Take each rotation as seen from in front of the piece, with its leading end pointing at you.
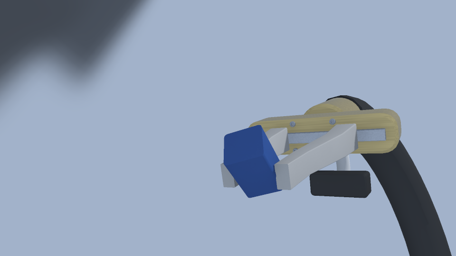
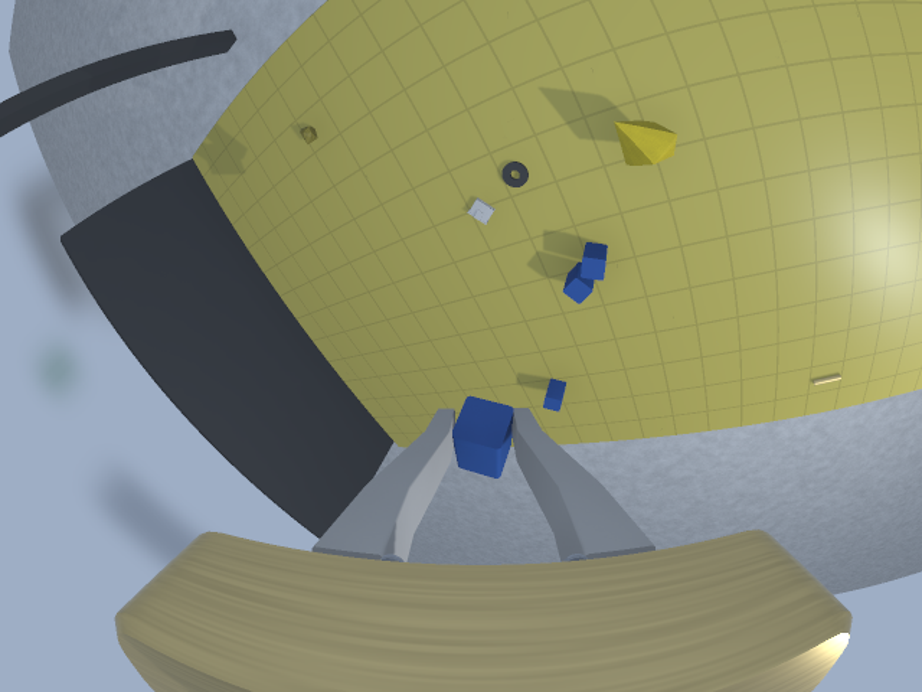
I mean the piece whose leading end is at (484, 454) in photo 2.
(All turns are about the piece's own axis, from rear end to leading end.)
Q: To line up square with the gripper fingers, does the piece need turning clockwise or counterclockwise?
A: Clockwise

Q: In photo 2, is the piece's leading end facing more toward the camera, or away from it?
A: Away

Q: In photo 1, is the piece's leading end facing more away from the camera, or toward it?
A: Toward
